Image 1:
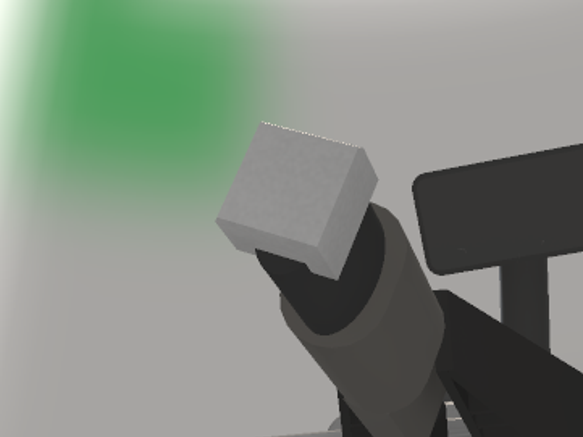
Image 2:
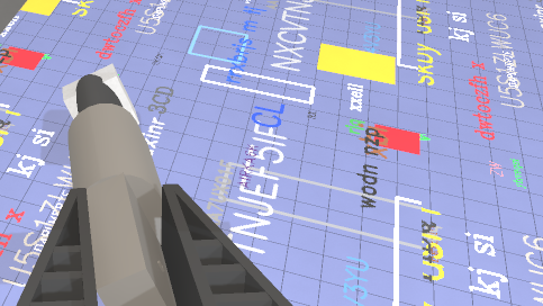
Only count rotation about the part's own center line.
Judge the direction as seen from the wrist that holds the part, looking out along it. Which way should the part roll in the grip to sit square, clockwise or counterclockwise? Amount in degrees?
23.8° clockwise
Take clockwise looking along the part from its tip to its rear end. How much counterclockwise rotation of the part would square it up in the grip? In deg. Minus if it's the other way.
+23.8
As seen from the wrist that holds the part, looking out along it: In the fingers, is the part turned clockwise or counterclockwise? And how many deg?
23.8° counterclockwise
